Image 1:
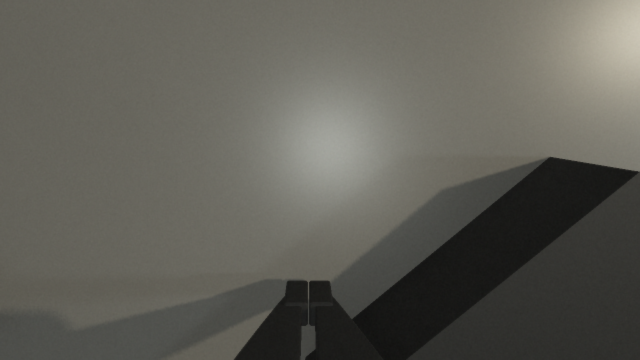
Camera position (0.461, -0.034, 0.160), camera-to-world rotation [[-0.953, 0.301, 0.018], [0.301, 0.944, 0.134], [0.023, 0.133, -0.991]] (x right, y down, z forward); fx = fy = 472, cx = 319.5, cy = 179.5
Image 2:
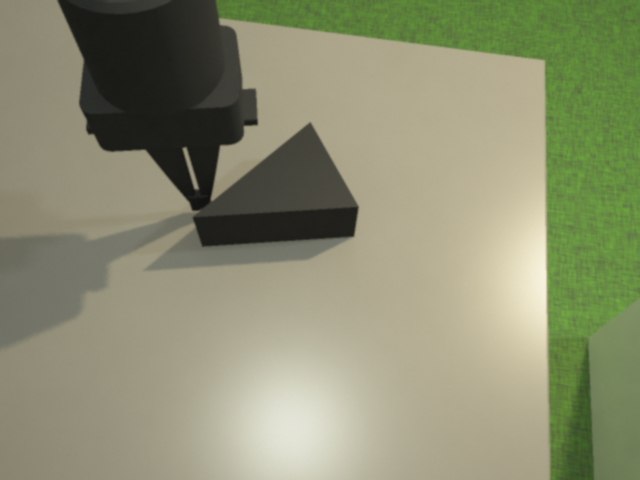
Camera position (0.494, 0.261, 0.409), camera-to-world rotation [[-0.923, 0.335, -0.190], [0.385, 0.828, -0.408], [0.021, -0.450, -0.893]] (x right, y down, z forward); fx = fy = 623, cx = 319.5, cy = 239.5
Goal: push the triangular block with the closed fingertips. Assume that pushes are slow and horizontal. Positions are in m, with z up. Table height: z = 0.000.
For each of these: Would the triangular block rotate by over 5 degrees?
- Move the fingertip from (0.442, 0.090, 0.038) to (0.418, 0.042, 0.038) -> No.
